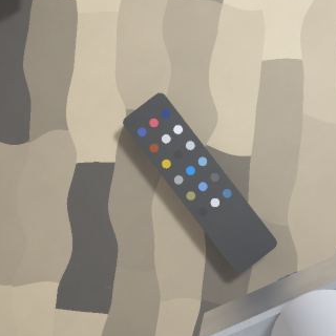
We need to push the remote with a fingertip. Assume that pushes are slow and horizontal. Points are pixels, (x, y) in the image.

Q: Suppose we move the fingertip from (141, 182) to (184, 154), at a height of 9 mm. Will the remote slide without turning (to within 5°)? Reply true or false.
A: false
